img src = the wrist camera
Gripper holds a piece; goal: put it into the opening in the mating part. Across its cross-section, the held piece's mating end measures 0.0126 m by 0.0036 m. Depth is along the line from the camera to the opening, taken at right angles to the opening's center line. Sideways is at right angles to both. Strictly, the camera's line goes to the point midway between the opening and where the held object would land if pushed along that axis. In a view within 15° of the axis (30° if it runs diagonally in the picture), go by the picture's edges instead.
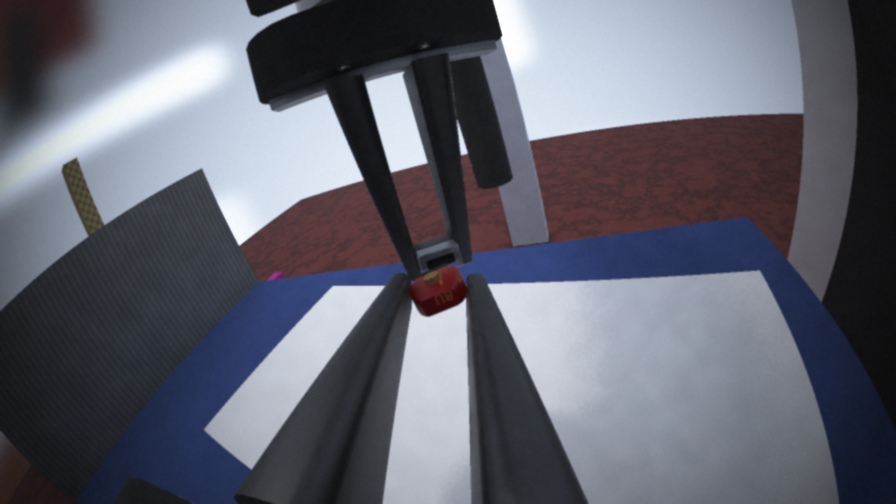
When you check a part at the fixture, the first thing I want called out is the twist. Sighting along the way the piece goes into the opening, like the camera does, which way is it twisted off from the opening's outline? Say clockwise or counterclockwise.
counterclockwise

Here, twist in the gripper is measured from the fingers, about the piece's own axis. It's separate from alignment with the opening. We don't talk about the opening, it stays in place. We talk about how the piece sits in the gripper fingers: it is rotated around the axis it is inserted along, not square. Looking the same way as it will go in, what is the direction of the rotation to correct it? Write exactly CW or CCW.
CW

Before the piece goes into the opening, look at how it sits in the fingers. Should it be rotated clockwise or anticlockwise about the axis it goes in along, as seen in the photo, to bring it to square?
It should be rotated clockwise.

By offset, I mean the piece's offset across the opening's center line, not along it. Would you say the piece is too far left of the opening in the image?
Yes

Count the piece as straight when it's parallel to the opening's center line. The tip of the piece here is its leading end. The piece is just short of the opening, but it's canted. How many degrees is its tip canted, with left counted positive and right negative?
-7°

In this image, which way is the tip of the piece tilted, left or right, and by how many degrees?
Right, 7 degrees

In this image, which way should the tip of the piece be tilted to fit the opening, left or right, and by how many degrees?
Left, 7 degrees
